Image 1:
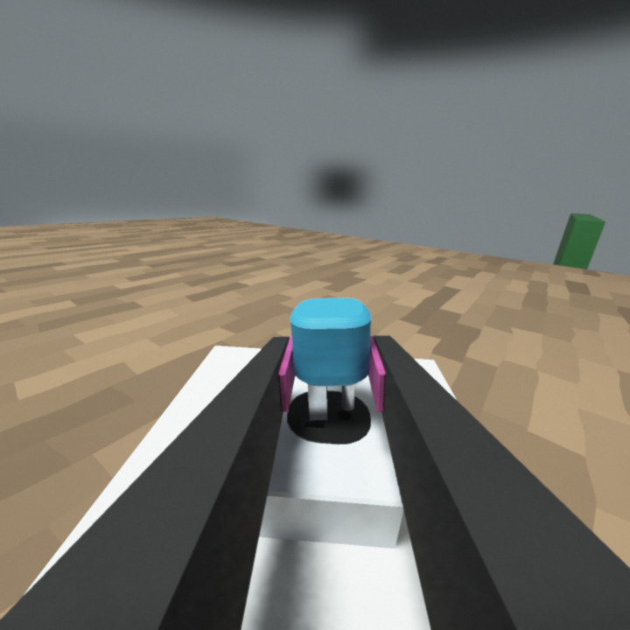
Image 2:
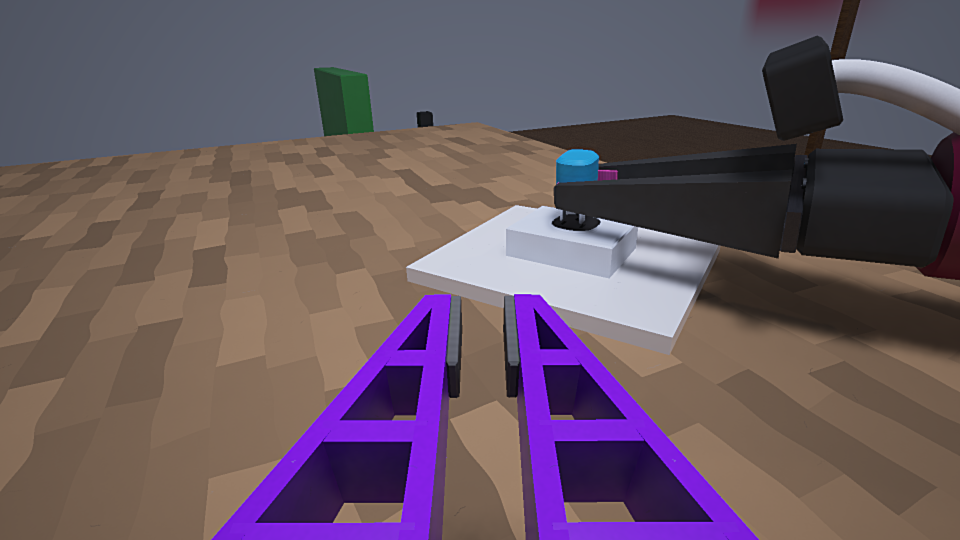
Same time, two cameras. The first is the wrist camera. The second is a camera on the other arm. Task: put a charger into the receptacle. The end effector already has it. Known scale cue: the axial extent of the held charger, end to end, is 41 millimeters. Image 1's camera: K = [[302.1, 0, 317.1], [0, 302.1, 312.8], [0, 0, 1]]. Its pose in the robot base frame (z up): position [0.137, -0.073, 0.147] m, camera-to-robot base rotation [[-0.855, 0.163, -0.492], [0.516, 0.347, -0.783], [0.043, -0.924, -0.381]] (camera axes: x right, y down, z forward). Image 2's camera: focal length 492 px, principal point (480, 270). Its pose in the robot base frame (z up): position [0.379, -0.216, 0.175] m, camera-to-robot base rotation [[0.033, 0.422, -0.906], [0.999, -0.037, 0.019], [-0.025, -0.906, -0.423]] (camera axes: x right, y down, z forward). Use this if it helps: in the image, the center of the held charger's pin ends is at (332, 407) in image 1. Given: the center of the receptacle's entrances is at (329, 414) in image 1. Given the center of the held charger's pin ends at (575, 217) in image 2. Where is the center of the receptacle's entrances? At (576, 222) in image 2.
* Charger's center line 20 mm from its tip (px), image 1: (331, 362)
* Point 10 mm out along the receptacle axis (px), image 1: (330, 392)
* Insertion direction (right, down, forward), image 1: [-0.04, 0.92, 0.38]
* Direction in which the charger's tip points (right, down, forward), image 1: [0.04, 0.92, 0.39]
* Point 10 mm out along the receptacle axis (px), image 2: (576, 207)
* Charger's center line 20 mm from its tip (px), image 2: (576, 188)
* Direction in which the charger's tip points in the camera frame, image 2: [0.06, 0.87, 0.49]
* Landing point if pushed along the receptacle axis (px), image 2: (575, 221)
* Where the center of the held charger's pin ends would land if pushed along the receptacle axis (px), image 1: (332, 412)
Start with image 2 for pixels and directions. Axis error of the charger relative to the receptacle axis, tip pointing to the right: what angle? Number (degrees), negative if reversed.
1
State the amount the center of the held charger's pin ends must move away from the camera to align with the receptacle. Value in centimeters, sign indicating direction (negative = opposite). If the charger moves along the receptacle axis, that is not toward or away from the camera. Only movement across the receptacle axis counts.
-0.15
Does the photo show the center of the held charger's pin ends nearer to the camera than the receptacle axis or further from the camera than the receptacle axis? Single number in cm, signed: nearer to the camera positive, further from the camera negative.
-0.15
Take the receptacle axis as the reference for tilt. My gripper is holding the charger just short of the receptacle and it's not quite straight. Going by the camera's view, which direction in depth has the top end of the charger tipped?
Toward the camera
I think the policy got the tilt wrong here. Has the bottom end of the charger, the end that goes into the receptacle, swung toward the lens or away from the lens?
away
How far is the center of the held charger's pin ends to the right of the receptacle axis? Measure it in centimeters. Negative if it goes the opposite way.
-0.05
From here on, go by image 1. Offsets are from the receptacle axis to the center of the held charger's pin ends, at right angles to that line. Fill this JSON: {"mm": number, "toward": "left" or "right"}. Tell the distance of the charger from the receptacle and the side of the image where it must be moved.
{"mm": 1.2, "toward": "left"}
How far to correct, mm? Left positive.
1.2 mm
